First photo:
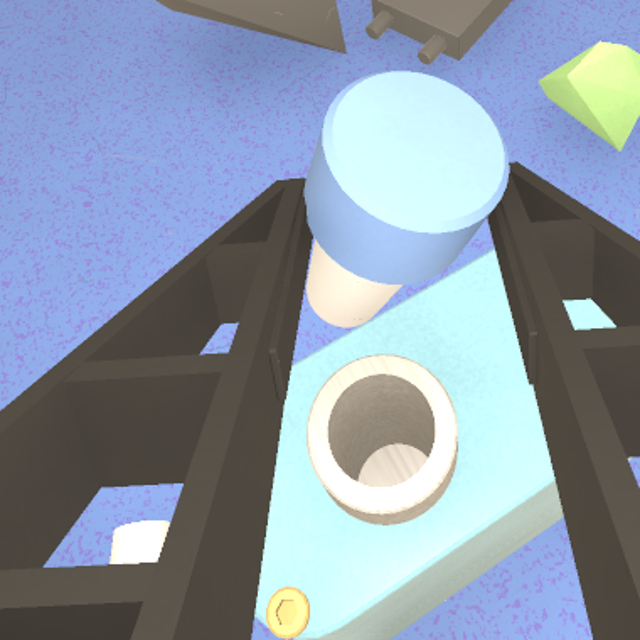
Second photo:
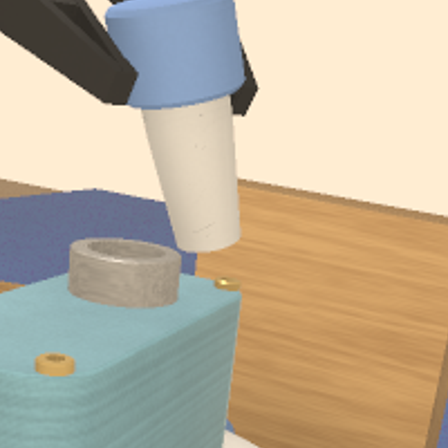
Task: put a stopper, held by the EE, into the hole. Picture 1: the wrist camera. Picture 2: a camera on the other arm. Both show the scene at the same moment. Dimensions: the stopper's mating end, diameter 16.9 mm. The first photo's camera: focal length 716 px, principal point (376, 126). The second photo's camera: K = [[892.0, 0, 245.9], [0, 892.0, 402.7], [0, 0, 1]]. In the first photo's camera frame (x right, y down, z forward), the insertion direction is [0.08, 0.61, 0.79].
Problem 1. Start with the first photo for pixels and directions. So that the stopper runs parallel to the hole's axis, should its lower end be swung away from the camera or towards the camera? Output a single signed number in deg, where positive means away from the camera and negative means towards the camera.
-7

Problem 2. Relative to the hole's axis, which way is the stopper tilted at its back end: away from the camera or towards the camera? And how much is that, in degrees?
7° towards

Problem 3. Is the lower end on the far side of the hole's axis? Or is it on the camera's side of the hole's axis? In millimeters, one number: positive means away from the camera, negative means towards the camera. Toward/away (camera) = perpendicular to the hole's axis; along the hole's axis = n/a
22

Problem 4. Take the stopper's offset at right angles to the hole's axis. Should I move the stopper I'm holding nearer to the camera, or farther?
I should move it nearer.

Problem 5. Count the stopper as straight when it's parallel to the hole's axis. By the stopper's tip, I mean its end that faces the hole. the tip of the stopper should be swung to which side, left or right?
right
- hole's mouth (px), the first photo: (381, 428)
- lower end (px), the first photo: (344, 289)
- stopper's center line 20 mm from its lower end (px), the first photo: (371, 237)
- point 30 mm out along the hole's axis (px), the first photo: (362, 362)
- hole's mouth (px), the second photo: (126, 249)
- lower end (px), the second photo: (208, 240)
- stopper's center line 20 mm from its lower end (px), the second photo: (192, 143)
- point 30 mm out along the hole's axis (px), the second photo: (137, 107)
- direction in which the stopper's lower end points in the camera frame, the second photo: [0.14, 0.85, 0.51]
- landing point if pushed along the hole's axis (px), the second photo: (205, 271)
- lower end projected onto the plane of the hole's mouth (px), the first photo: (349, 305)
